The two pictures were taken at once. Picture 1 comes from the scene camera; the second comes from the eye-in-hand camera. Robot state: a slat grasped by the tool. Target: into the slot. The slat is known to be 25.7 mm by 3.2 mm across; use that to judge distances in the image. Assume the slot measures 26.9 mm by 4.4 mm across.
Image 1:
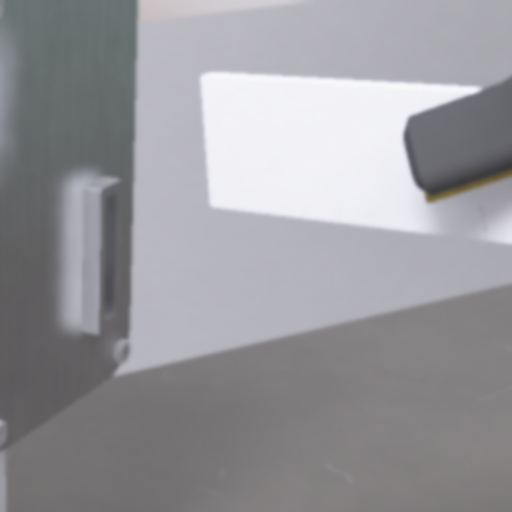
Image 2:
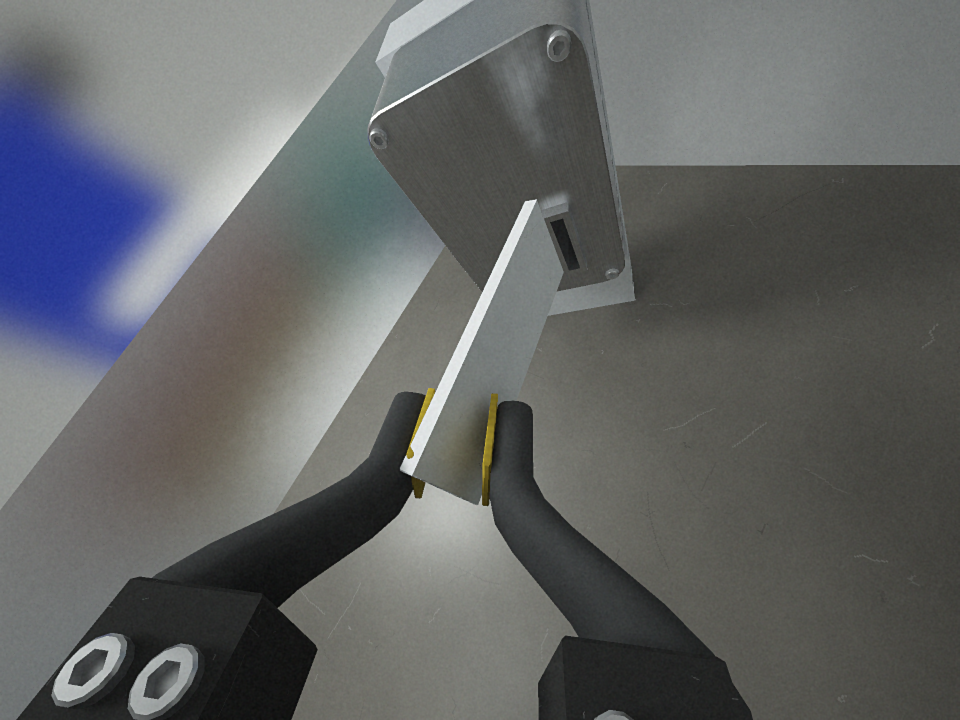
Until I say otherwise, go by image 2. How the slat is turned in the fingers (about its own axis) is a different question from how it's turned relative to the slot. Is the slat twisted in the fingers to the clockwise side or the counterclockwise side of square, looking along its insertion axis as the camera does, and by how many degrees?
the counterclockwise side, 25 degrees

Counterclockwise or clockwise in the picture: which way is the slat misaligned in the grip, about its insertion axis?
counterclockwise

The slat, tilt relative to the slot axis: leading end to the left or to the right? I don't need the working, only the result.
right

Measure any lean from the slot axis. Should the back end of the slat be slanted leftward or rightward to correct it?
It should be slanted rightward.

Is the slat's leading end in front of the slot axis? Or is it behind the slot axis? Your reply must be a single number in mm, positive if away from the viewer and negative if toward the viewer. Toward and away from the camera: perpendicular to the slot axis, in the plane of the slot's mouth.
-26.8

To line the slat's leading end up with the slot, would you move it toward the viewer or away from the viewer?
away

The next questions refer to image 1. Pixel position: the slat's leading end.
(210, 140)

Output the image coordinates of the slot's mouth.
(110, 257)

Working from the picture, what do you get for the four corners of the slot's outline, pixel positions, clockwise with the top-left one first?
(106, 197), (116, 192), (114, 315), (104, 321)

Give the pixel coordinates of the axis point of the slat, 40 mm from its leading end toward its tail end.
(378, 155)

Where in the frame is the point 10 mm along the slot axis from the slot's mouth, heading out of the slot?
(153, 265)

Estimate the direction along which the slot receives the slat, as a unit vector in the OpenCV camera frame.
[-0.86, -0.22, 0.46]

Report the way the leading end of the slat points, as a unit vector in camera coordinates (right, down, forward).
[-0.69, -0.20, 0.70]

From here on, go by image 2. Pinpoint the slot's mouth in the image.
(566, 246)

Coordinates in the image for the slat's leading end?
(546, 239)

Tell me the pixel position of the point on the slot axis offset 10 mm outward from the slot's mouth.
(566, 268)

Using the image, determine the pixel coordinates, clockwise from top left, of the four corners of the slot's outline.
(550, 222), (563, 218), (580, 268), (569, 270)

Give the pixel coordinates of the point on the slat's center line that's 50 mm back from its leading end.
(480, 399)

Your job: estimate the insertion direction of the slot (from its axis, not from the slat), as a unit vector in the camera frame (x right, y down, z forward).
[0.09, -0.91, 0.41]

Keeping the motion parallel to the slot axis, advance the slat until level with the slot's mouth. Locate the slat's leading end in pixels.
(546, 185)

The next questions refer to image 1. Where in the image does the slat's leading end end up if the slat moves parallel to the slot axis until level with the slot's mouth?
(115, 126)

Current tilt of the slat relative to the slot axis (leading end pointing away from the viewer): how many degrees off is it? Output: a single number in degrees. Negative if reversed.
16

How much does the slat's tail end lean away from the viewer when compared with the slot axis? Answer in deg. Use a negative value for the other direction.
-16
